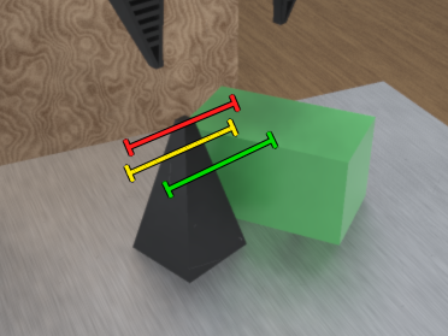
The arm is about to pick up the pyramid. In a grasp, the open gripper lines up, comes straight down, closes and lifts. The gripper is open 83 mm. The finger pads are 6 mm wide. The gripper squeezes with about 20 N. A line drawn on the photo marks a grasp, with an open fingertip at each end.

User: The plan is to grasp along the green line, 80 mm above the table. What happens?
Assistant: The fingers miss it, and close on air.
